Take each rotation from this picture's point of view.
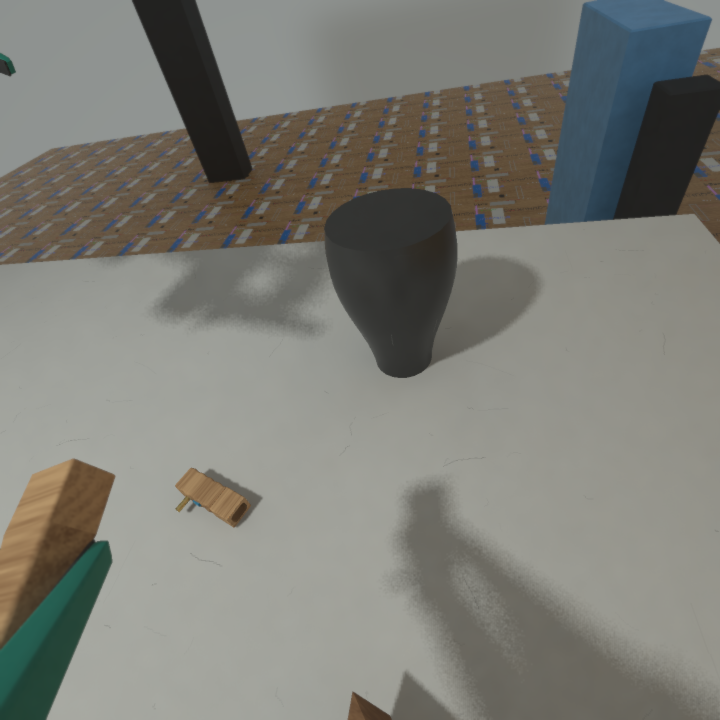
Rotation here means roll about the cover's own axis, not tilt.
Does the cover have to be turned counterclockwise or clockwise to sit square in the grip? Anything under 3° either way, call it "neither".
Clockwise
